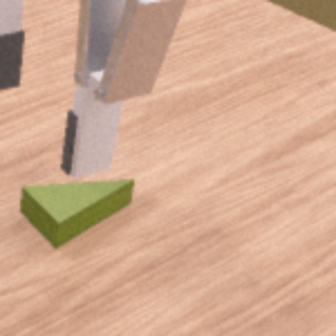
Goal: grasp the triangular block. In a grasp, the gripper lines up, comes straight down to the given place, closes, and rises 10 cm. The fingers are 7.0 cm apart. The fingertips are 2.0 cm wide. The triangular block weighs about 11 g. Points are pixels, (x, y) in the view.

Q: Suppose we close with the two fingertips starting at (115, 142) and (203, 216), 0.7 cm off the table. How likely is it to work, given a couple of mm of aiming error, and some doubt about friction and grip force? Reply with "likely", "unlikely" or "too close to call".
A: unlikely
